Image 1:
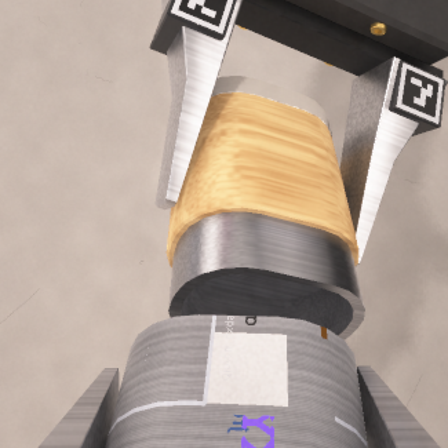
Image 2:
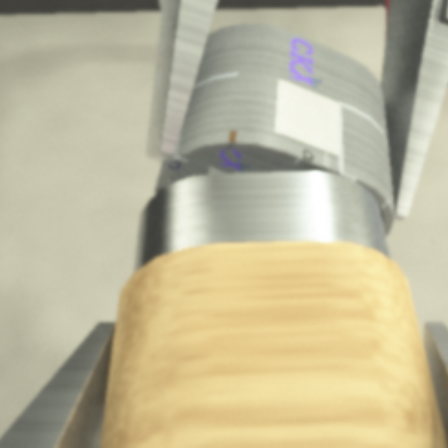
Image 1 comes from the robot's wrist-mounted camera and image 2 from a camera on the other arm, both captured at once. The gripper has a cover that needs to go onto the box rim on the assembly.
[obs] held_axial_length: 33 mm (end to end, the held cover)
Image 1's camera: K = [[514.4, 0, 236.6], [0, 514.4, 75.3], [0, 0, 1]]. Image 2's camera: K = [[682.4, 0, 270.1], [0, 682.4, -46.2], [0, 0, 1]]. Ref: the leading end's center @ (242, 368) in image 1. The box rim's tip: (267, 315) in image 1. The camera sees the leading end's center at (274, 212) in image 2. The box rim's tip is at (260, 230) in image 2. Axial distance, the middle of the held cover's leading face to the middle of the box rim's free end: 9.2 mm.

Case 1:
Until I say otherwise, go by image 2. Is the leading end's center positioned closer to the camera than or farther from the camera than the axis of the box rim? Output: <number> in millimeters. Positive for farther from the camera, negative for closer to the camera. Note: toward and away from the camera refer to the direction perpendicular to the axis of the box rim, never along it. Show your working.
Image 2: leading end at (274, 212), box rim at (260, 230)
Image 1: leading end at (242, 368), box rim at (267, 315)
Let g be the gap along the axis, d the offset away from image 2's camera, and s the offset to the right in image 2
s ≈ 3.1 mm
In image 2 it looks 3.3 mm out along the axis: 0.82 g - 0.57 d + 0.01 s = 3.3
In image 1 it looks 10.3 mm out along the axis: 0.88 g + 0.41 d - 0.25 s = 10.3
Solving: g = 9.1 mm, d = 7.4 mm
Final answer: 7.4
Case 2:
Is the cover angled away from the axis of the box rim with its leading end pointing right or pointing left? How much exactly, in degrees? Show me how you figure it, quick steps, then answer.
Leading end at (274, 212)
30 mm back along its center line: (281, 100)
If it were straight, that would be at (266, 106)
The difference has a component of 15.4 px right
At about 4.11 px/mm, that's 15.4 / 4.11 = 3.7 mm
Its rear end leans asin(3.7 / 30) = 7° that way, so its leading end points left
Final answer: 7° left
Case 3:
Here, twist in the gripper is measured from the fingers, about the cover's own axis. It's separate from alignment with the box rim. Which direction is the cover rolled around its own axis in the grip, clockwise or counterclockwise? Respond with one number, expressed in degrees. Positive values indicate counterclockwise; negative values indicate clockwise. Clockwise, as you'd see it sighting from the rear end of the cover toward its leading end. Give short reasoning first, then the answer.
Across its leading end, its midline runs from (163, 172) to (376, 248)
Square in the fingers, that would run from (161, 175) to (379, 246)
So it's rolled about 3° counterclockwise
Final answer: 3
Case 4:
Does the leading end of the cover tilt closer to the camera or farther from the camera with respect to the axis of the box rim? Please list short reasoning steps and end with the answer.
Leading end at (274, 212)
30 mm back along its center line: (281, 100)
If it were straight, that would be at (266, 106)
The difference has a component of 5.7 px closer to the camera
At about 2.96 px/mm, that's 5.7 / 2.96 = 1.9 mm
Its rear end leans asin(1.9 / 30) = 4° that way, so its leading end points farther from the camera
Final answer: Farther
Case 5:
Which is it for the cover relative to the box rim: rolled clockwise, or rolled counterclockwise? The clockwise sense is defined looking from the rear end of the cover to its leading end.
Counterclockwise
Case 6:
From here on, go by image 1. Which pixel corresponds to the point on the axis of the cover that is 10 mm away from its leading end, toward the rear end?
(239, 415)
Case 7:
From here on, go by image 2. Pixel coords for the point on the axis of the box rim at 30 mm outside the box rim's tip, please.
(253, 113)
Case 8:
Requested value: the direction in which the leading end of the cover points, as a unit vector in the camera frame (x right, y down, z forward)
[-0.06, 0.60, -0.80]
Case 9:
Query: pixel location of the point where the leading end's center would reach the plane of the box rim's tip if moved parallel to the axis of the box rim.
(277, 252)
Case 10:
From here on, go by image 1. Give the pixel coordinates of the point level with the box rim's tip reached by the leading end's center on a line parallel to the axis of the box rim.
(241, 327)
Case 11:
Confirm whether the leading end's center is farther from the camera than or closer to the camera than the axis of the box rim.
Farther
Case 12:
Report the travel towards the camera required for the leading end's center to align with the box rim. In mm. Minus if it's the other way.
4.9
